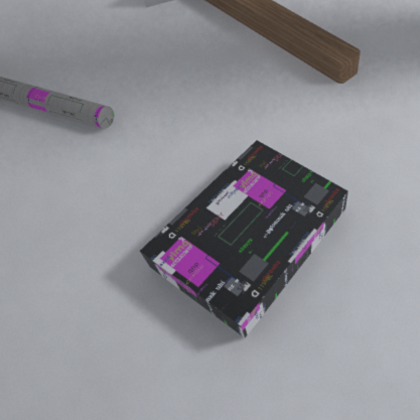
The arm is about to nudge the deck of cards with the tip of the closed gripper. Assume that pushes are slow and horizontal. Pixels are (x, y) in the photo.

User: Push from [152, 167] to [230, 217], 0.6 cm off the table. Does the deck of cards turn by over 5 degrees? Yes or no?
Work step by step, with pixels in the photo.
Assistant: In the photo, it goes mostly right.
The center of mass is at [251, 228].
The push's line passes through the center of mass.
Pushing right, through the center of mass, slides it with almost no turn.
Answer: No
